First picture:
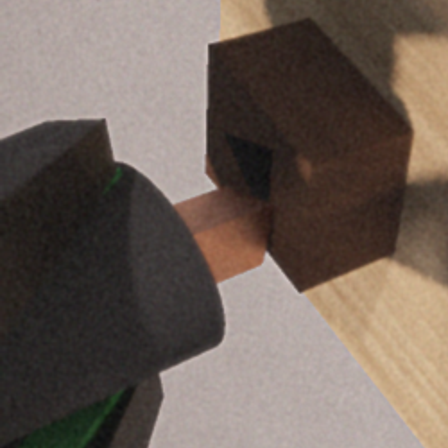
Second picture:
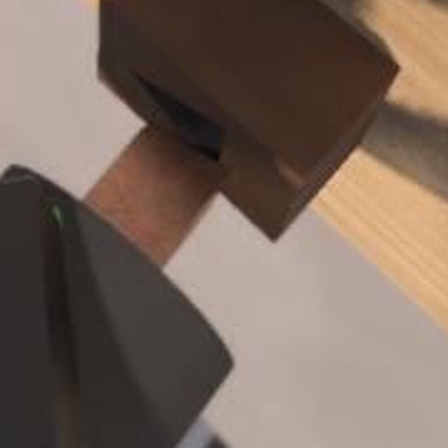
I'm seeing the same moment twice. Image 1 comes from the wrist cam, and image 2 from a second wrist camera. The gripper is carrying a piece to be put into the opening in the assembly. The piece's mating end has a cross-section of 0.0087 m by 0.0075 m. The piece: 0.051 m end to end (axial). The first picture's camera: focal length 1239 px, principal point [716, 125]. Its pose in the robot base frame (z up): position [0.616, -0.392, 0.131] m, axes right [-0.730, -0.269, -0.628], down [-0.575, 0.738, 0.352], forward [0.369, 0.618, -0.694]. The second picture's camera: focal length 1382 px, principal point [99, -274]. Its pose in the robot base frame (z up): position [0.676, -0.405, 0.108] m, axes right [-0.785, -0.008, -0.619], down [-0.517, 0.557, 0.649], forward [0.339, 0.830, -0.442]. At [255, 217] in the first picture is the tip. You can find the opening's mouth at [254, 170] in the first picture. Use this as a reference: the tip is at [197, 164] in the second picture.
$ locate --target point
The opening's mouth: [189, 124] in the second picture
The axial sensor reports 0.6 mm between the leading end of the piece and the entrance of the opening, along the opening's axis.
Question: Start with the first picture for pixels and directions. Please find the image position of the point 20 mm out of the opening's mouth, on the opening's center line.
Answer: [36, 244]
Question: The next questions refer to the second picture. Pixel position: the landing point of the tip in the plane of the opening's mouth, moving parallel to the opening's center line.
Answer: [202, 159]
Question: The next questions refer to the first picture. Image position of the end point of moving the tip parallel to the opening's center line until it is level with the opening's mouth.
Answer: [260, 215]
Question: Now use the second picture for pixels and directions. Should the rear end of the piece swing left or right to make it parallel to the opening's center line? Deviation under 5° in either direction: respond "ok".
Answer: ok
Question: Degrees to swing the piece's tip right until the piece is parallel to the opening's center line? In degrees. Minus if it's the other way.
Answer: +4
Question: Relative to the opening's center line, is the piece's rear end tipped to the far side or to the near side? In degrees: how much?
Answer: 4° to the near side
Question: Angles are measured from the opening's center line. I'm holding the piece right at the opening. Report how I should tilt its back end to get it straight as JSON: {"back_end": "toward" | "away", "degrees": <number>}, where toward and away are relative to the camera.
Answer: {"back_end": "away", "degrees": 4}
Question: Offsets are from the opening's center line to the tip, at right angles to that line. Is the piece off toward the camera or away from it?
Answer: away
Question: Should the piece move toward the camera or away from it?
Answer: toward
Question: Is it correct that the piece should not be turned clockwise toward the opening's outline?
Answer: Yes
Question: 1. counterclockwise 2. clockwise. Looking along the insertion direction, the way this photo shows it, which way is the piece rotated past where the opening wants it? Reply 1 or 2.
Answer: 2
